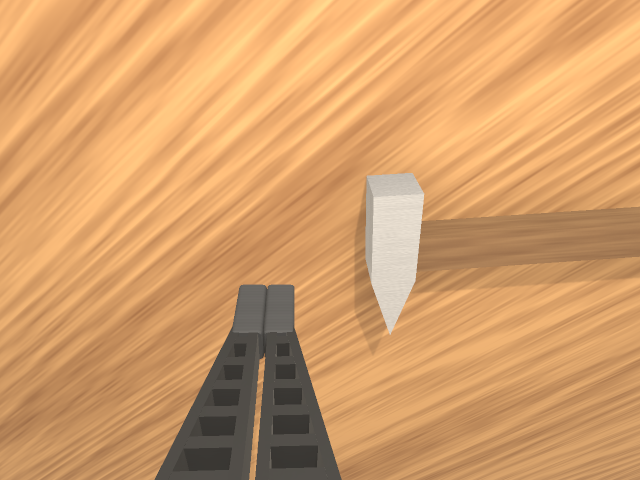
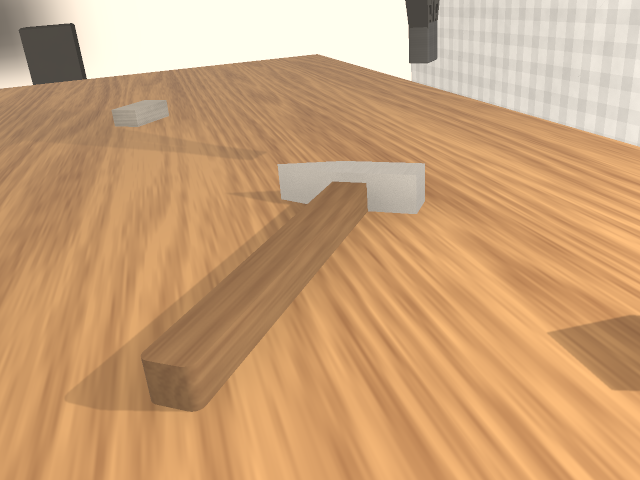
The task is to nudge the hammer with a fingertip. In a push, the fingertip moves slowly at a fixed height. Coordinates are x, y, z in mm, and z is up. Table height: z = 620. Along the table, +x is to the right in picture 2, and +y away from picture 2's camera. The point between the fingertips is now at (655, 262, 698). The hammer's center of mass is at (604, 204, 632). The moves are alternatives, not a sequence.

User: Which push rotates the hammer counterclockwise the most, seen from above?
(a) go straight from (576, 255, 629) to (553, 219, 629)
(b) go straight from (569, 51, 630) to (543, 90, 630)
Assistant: (a)
